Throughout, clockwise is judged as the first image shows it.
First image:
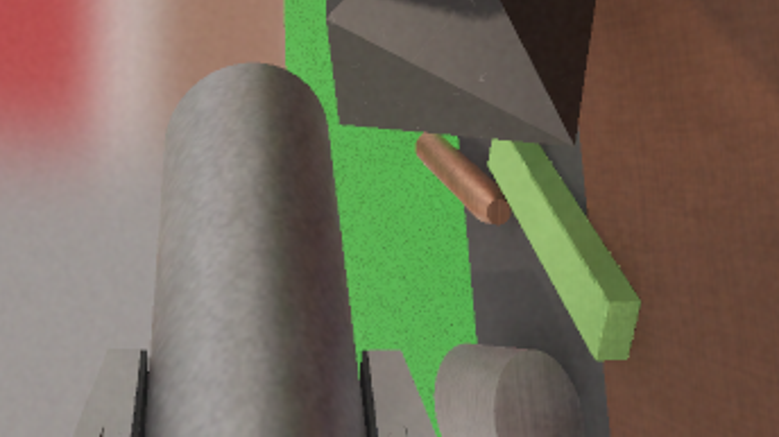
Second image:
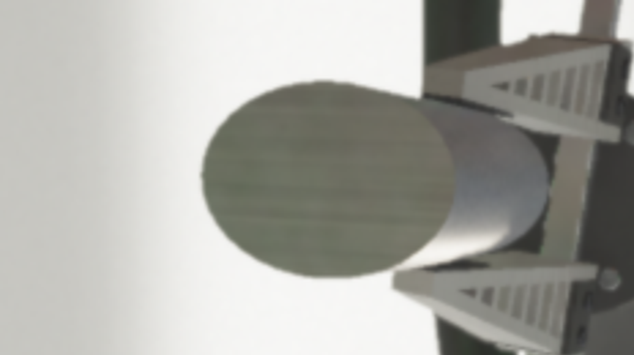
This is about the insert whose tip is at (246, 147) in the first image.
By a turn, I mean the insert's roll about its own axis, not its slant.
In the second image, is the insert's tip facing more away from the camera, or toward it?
Toward

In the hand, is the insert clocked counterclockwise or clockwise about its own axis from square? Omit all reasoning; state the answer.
Clockwise

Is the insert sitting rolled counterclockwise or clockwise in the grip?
Clockwise
